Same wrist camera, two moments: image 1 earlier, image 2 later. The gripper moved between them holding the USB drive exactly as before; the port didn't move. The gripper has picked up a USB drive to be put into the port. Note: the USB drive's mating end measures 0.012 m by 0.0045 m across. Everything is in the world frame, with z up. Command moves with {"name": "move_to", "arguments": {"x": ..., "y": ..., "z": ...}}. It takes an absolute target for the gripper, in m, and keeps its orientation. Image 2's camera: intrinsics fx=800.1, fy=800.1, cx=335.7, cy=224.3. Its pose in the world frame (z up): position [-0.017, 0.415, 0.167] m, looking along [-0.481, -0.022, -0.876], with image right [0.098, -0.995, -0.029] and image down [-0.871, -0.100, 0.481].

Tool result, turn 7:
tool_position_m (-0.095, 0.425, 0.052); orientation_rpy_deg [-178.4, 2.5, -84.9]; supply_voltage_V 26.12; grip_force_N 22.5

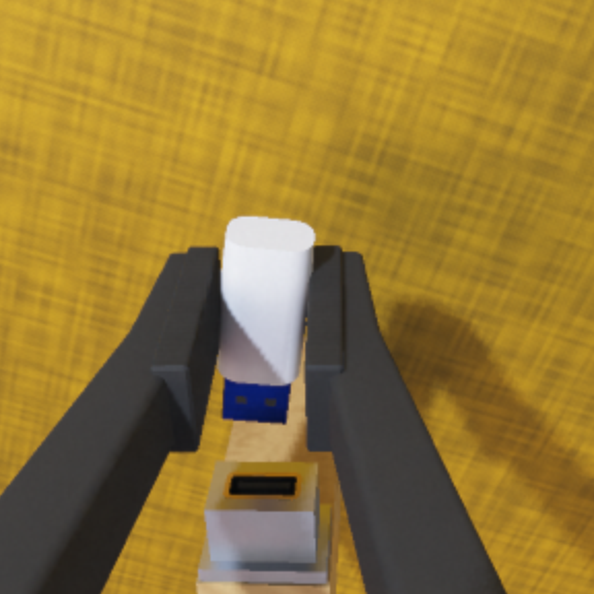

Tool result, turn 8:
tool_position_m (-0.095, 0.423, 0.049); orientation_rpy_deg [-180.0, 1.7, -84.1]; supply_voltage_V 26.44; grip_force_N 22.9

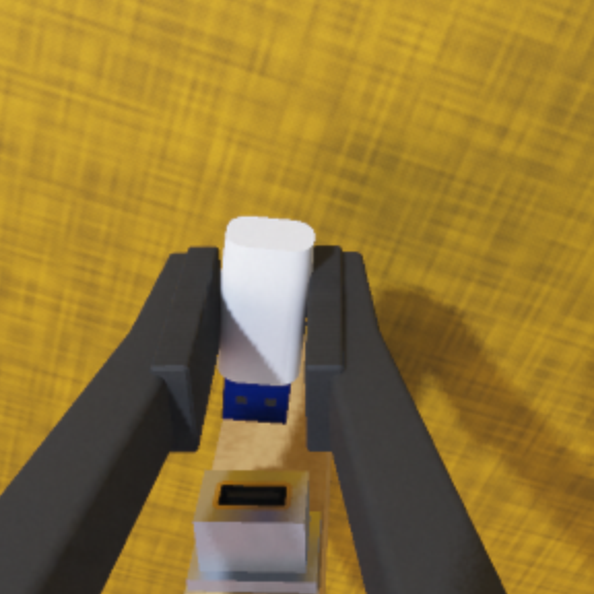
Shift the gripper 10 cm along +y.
{"name": "move_to", "arguments": {"x": -0.095, "y": 0.523, "z": 0.049}}

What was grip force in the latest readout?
22.9 N
